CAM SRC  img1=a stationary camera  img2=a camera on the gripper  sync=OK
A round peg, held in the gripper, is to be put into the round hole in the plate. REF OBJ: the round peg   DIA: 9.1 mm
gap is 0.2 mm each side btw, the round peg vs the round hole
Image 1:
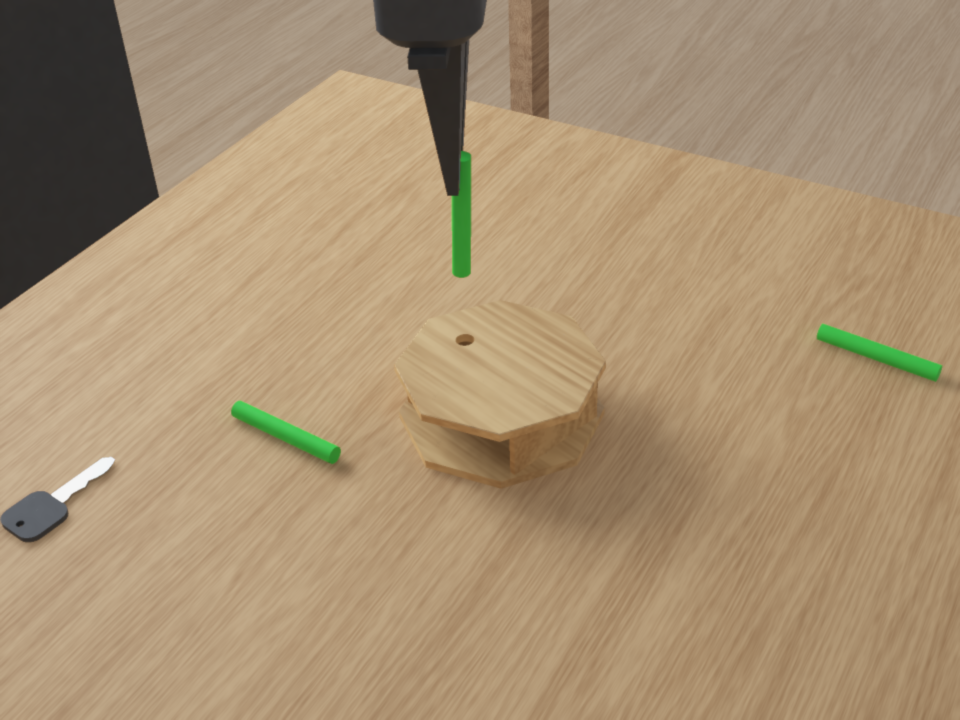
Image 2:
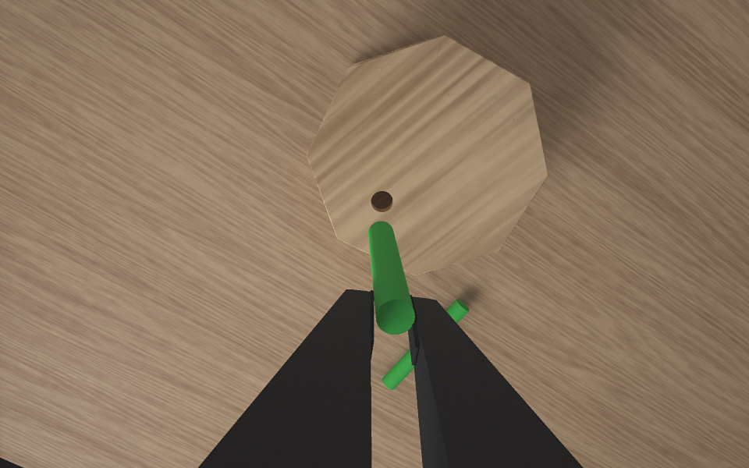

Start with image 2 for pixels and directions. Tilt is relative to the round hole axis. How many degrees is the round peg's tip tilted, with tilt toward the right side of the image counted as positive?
-2°
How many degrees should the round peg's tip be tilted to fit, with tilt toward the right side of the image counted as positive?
2°
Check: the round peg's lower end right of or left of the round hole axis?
Left
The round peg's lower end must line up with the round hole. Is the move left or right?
Right
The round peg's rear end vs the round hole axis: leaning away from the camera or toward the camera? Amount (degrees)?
2° toward
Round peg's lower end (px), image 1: (461,272)
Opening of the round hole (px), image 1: (464,339)
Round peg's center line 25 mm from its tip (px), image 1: (461,228)
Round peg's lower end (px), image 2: (380,233)
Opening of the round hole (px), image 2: (382,201)
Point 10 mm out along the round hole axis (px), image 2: (382,208)
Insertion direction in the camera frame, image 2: [-0.01, -0.35, 0.94]
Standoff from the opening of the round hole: 39.9 mm
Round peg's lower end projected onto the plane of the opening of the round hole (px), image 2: (379,201)
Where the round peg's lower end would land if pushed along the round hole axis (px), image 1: (465,338)
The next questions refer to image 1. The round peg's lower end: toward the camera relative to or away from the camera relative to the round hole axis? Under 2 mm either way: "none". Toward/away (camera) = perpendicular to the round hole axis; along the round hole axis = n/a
none
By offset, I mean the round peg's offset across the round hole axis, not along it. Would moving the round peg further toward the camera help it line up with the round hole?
Yes
